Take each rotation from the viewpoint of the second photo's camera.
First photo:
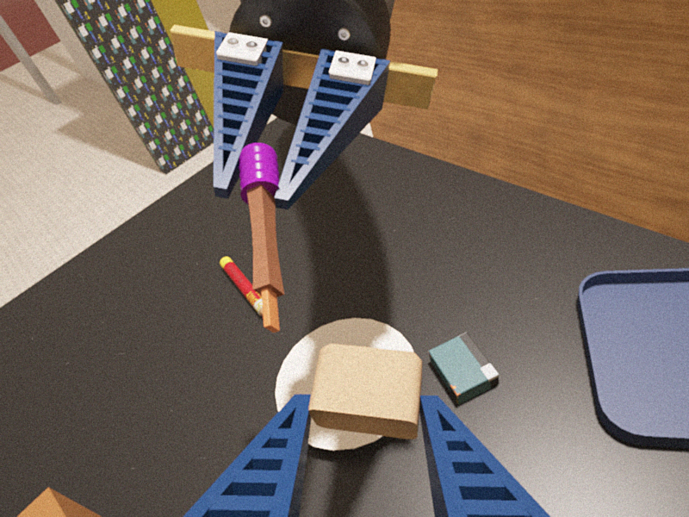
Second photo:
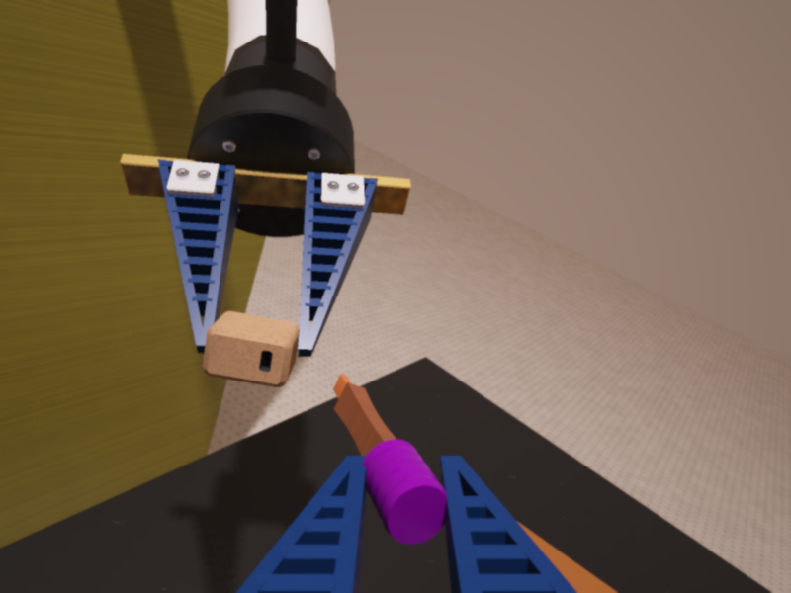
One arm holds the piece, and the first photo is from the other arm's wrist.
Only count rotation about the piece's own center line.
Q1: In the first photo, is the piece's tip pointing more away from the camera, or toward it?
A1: Toward

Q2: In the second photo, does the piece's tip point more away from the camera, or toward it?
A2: Away

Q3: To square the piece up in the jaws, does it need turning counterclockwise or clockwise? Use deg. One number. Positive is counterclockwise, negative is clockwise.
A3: 27.6

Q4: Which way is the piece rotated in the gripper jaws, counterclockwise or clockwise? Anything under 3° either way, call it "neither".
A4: Clockwise
